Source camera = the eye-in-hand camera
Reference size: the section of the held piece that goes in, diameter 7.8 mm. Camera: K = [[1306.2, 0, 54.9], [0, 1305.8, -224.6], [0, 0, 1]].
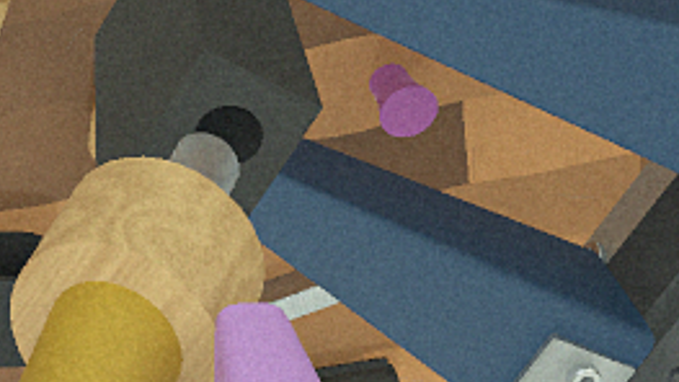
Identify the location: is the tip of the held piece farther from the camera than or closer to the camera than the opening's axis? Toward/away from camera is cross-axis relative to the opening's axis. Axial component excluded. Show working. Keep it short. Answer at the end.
Tip at [207, 161], opening at [228, 136]
Gap along the axis ≈ 6.0 mm
Pushed straight in, it lands at [202, 132]
Its miss has a component of 7.6 px closer to the camera
Scale that way ≈ 7.28 px/mm
Offset = 7.6 / 7.28 = 1.0 mm
Answer: Closer
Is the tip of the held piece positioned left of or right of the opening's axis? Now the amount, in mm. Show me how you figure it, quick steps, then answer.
Tip at [207, 161], opening at [228, 136]
Gap along the axis ≈ 6.0 mm
Pushed straight in, it lands at [202, 132]
Its miss has a component of 24.8 px left
Scale that way ≈ 8.34 px/mm
Offset = 24.8 / 8.34 = 3.0 mm
Answer: Left, 3.0 mm
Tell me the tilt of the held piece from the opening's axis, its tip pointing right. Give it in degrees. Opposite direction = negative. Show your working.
Tip at [207, 161]
30 mm back along its center line: [119, 333]
If it were straight, that would be at [236, 345]
The difference has a component of 114.6 px left
At about 10.54 px/mm, that's 114.6 / 10.54 = 10.9 mm
Its back end leans asin(10.9 / 30) = 21° that way, so its tip points right
Answer: 21
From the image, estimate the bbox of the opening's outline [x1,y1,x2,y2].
[194, 105, 262, 165]
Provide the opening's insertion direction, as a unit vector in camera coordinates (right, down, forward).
[0.02, -0.29, 0.96]
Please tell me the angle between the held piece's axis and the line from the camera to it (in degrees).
37 degrees
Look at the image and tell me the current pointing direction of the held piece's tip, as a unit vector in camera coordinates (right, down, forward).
[0.38, -0.29, 0.88]
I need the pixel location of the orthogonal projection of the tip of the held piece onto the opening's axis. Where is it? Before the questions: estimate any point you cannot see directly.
[234, 165]
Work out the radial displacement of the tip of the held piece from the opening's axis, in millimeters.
3.2 mm
